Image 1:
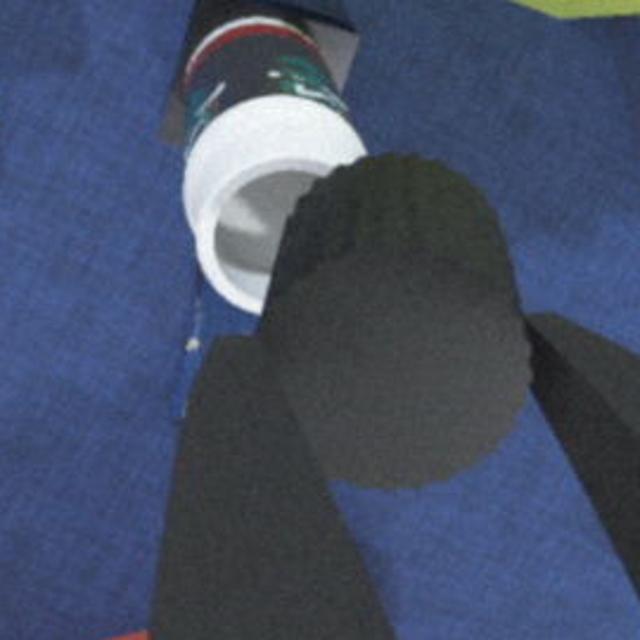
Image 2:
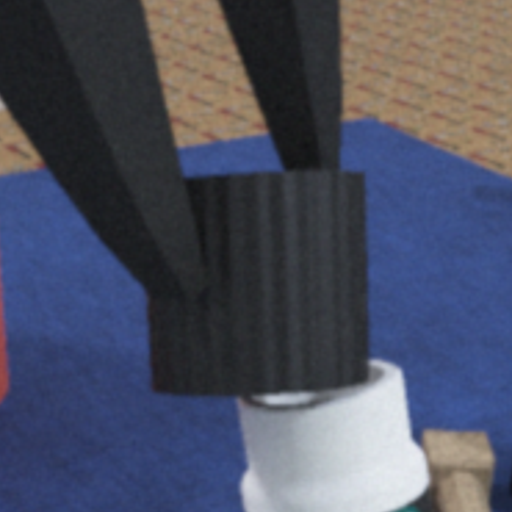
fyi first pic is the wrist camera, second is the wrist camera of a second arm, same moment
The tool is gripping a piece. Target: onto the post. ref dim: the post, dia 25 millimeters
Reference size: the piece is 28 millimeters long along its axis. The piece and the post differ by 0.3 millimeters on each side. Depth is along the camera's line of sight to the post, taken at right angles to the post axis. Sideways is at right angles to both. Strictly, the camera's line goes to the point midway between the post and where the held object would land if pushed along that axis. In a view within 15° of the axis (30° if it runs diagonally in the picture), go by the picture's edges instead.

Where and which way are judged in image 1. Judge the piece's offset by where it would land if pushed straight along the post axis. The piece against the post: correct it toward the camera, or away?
toward the camera
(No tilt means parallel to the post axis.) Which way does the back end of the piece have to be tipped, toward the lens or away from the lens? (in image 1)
Away from the lens
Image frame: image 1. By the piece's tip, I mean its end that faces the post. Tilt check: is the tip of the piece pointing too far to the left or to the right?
right
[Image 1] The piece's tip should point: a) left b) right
a
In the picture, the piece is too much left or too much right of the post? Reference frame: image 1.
Too much right
